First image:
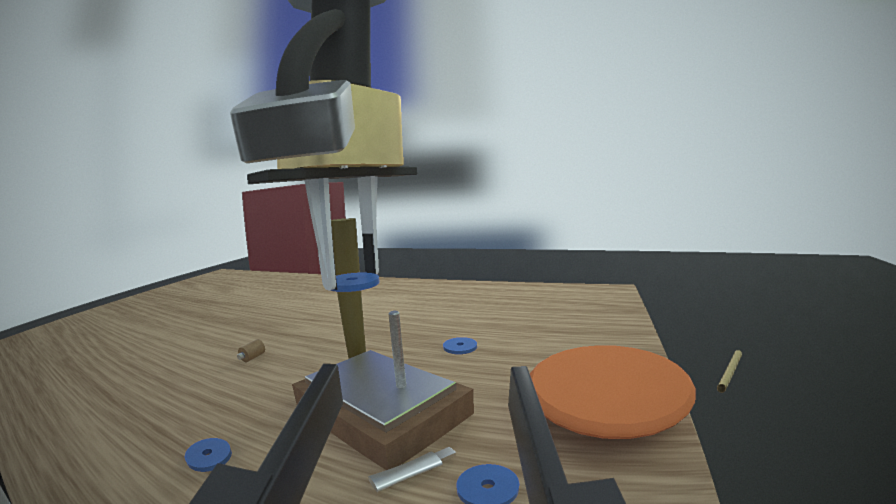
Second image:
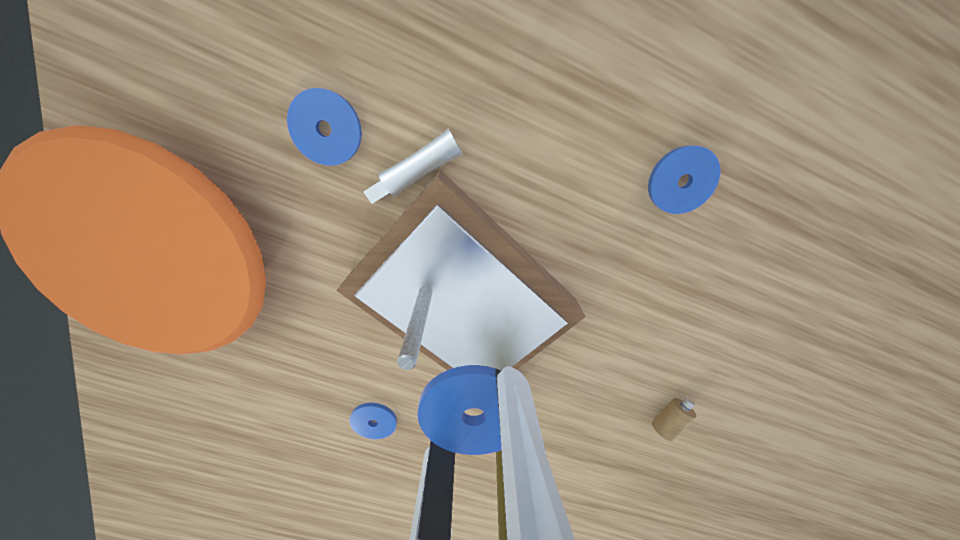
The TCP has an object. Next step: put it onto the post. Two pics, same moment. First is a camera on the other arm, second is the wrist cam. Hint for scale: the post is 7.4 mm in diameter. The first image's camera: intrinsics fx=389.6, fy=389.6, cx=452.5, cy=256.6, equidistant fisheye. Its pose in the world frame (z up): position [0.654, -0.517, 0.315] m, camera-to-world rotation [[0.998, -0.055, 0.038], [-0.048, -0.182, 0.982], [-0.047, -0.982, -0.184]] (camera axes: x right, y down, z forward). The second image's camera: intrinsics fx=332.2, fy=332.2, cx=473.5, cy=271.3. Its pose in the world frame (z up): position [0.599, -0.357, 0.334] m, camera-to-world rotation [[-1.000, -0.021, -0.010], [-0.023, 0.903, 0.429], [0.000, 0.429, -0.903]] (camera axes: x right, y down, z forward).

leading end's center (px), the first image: (352, 284)
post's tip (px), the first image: (393, 311)
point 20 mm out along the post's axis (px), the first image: (391, 283)
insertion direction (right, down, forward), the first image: [0.05, 0.98, 0.18]
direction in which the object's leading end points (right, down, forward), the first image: [0.05, 0.98, 0.18]
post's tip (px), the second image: (406, 363)
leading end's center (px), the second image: (474, 407)
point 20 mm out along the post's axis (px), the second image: (395, 405)
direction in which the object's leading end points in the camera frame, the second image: [0.00, -0.43, 0.90]
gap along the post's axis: 20.0 mm
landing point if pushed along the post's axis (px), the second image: (474, 365)
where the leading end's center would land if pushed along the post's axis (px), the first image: (355, 313)
